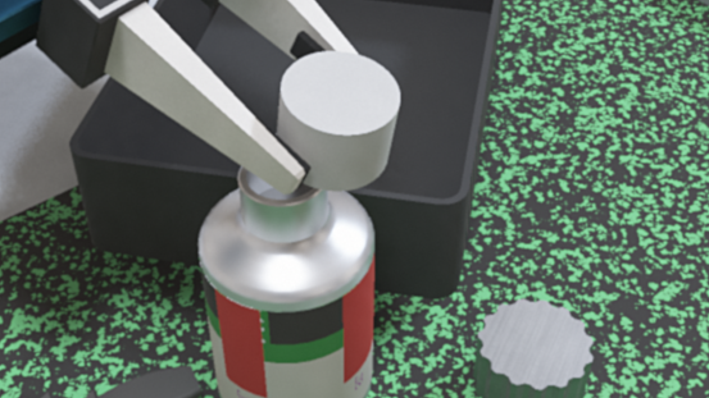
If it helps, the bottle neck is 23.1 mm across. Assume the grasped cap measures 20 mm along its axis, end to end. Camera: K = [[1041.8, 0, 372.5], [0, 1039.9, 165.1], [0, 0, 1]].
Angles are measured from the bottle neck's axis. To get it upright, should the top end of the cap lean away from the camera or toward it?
away

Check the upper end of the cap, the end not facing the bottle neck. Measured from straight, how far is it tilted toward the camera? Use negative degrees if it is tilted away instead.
7°

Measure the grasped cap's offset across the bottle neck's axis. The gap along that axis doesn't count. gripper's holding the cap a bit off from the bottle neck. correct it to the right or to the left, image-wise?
to the left

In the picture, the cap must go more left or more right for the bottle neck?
More left

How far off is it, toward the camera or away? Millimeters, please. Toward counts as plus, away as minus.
+4 mm

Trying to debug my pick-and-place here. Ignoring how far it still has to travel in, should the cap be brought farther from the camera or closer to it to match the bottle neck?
Farther

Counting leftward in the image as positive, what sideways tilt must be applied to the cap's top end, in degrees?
6°

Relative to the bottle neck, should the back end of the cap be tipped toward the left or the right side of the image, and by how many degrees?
Toward the left side, 6 degrees
